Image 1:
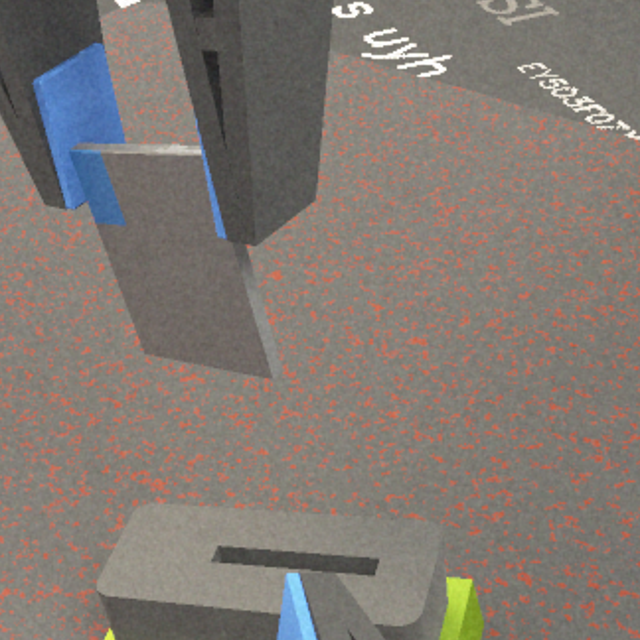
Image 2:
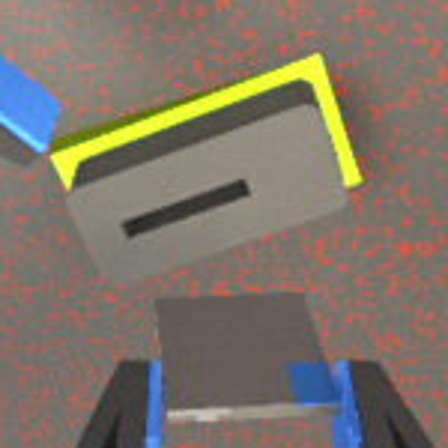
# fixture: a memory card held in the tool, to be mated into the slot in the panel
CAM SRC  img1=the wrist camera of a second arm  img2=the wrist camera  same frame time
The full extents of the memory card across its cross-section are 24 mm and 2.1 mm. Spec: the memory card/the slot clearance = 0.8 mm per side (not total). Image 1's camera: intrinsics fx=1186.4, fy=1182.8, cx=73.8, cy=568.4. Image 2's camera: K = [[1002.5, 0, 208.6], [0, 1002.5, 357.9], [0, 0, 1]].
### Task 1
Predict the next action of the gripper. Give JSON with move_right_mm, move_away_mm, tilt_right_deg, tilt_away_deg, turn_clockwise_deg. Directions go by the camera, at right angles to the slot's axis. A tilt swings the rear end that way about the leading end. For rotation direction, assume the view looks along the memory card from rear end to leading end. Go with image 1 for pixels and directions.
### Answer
{"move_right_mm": 6.0, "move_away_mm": -5.1, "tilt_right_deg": 5, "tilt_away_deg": -2, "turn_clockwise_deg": -22}
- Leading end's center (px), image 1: x=210, y=362
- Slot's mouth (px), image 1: x=293, y=560
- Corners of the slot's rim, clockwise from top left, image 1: x=217, y=545, x=380, y=558, x=374, y=576, x=210, y=561
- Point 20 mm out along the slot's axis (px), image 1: x=274, y=459
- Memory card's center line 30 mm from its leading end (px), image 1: x=143, y=162
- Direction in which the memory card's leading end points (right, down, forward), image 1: [0.35, 0.72, 0.60]
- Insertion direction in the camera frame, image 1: [0.26, 0.72, 0.65]
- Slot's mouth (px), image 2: x=185, y=208
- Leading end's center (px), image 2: x=228, y=300
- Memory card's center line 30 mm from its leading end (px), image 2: x=252, y=405
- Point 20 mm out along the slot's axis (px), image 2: x=182, y=259
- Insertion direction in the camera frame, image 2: [0.00, -0.56, 0.83]
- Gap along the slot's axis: 34.9 mm
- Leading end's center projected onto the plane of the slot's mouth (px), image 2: x=226, y=206
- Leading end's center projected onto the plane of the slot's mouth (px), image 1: x=250, y=546
